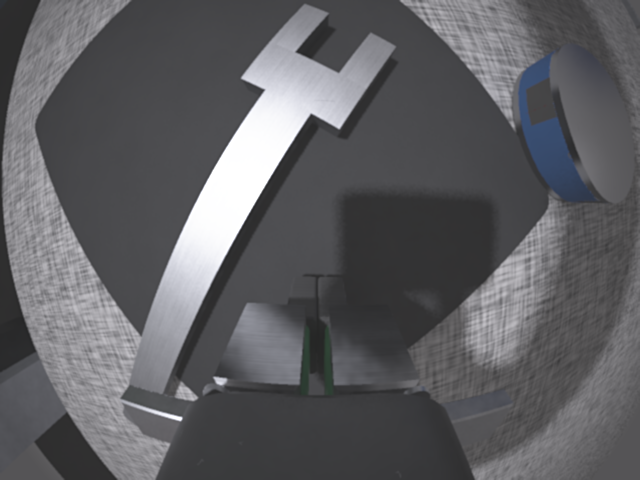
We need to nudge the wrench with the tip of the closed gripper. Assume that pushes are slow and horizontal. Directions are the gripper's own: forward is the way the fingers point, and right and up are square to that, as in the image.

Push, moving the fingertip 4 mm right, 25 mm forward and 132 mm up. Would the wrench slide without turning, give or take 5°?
No
